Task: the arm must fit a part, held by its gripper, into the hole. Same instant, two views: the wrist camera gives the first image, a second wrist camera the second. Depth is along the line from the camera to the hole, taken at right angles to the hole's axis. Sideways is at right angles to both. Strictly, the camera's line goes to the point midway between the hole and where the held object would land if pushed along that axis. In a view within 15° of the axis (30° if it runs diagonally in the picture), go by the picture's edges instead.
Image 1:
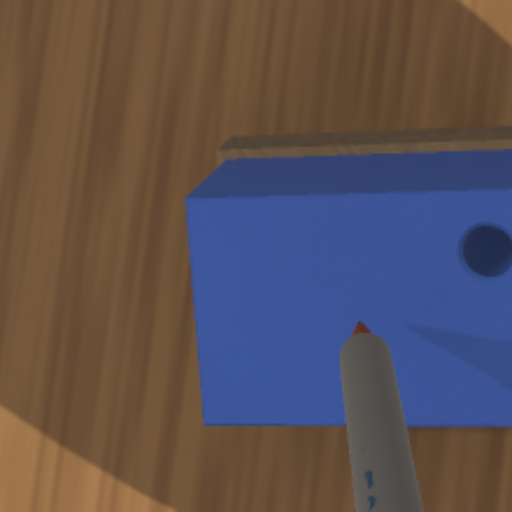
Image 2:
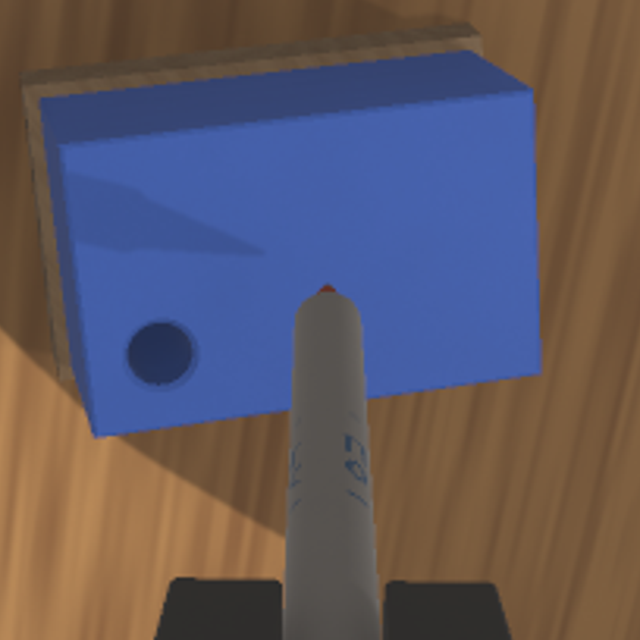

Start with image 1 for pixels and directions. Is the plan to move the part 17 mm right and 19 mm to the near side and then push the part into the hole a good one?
No. Swing the part's back end 12° left and 5° to the far side, pivoting on its leading end. Then make that move, and slide it straight in.
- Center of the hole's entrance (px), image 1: (488, 252)
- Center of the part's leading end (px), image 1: (359, 323)
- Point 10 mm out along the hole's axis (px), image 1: (484, 269)
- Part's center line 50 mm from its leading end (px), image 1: (378, 441)
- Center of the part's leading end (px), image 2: (327, 286)
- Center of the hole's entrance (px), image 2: (160, 355)
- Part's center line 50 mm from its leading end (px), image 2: (328, 411)
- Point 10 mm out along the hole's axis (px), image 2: (170, 378)
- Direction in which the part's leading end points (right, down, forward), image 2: [0.00, -0.36, 0.93]
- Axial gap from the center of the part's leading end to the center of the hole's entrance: 9 mm
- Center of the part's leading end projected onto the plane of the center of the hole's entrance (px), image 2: (314, 269)
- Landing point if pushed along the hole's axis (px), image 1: (367, 308)
